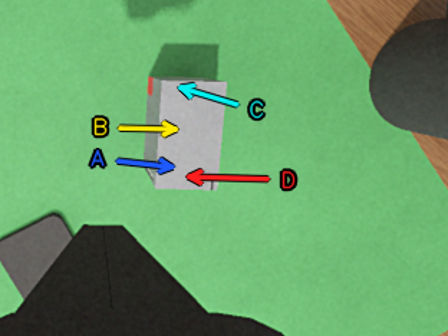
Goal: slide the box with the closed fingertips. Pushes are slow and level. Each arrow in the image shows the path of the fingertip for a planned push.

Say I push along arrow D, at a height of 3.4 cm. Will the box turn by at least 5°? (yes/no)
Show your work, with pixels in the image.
The push goes from [267, 179] to [189, 176].
In the image, it goes mostly left.
The center of mass is at [179, 129].
The push's line passes below the center of mass.
Pushing left, below the center of mass, turns it clockwise.
Answer: yes
